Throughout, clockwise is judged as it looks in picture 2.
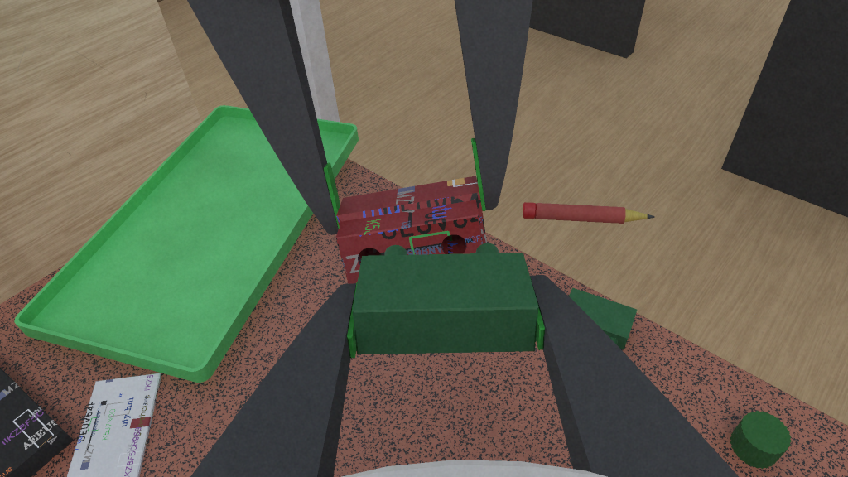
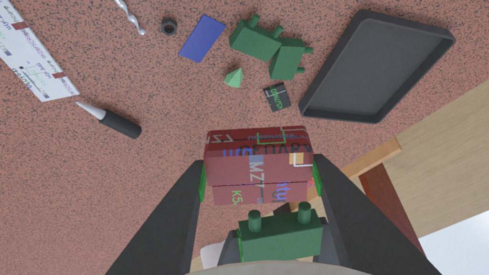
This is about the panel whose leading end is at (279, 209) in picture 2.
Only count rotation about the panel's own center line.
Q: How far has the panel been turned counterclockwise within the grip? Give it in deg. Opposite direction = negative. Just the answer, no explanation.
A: 2
